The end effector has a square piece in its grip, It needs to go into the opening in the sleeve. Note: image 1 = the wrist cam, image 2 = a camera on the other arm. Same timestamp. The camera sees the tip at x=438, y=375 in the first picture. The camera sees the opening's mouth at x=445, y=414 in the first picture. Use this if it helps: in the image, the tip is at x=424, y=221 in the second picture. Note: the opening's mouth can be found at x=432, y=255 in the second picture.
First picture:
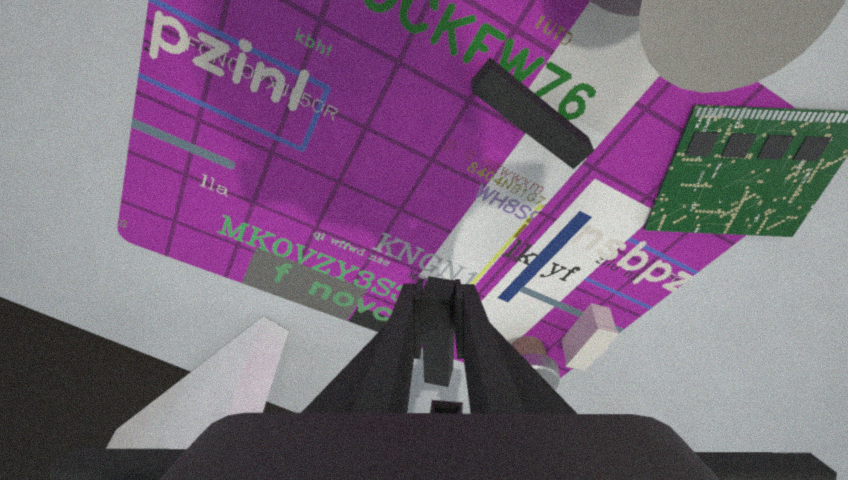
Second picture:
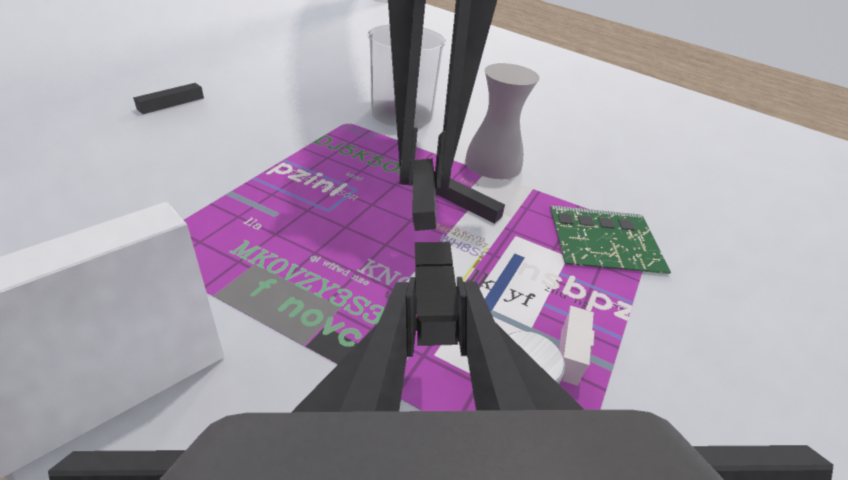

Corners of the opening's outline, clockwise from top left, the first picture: x=434, y=402, x=458, y=404, x=456, y=426, x=431, y=423
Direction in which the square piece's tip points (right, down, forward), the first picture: [0.01, 0.78, 0.63]
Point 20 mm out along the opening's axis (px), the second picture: x=430, y=228
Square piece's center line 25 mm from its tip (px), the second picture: x=424, y=192
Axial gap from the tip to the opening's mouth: 26.9 mm
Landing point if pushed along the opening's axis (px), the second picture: x=426, y=256
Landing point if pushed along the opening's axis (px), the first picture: x=440, y=412

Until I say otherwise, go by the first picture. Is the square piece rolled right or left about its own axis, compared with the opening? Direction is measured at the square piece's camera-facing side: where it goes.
Left

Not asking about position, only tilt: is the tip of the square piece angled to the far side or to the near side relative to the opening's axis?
Far side

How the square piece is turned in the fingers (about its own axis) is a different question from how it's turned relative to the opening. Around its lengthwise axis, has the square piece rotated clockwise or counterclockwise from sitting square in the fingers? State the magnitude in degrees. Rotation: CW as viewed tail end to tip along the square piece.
Clockwise, 13°

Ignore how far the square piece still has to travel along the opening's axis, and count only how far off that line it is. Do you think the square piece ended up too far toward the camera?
No

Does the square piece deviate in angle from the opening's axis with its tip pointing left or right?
Left

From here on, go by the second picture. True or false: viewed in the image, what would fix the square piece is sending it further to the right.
True

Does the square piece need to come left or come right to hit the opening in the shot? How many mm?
Right, 2.4 mm

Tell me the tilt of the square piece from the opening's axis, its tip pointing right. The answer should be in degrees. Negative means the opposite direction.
-2
